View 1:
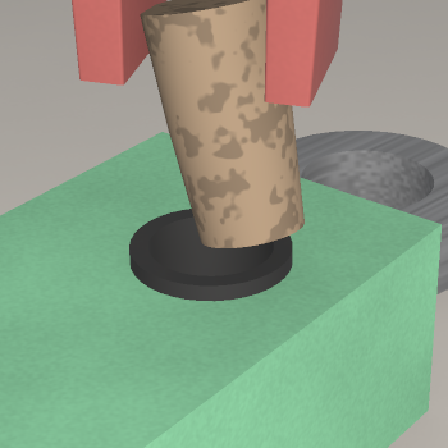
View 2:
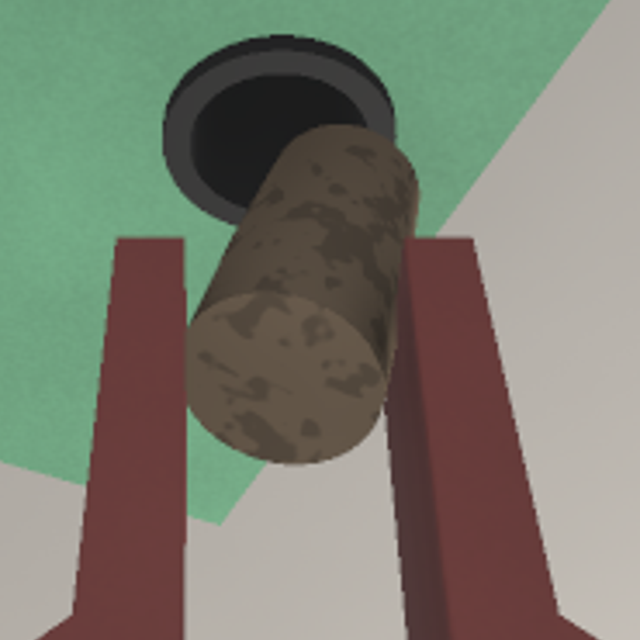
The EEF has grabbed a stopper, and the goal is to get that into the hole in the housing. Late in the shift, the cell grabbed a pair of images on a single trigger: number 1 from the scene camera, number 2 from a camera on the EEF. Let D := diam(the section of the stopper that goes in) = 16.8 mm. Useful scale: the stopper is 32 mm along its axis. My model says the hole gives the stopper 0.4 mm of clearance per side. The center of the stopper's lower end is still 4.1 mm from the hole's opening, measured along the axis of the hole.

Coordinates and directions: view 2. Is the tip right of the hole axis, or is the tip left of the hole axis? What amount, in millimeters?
Right, 6.2 mm

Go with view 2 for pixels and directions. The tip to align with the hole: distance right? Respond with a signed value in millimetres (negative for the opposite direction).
-6.2

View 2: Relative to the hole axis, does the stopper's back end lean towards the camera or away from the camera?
Towards

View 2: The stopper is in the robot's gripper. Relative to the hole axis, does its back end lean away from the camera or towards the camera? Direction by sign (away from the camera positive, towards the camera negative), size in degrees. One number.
-11

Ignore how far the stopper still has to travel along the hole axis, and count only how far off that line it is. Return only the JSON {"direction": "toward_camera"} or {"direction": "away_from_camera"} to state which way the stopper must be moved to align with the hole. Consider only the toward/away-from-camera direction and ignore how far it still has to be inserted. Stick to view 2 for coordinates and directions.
{"direction": "toward_camera"}

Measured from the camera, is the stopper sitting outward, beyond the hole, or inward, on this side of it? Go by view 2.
Outward
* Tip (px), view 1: (252, 231)
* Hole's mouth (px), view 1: (211, 244)
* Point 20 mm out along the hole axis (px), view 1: (208, 113)
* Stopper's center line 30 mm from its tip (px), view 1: (209, 13)
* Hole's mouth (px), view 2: (279, 145)
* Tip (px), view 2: (345, 190)
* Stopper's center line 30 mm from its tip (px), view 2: (282, 370)
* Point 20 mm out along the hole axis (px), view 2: (283, 289)
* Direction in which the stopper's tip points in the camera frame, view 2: [0.24, -0.60, 0.77]
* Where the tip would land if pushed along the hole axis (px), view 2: (343, 163)
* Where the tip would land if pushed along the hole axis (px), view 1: (252, 257)

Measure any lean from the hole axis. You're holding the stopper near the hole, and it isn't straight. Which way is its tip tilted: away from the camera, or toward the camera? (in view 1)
toward

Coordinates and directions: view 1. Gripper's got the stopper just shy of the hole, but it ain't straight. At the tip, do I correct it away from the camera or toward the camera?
Away
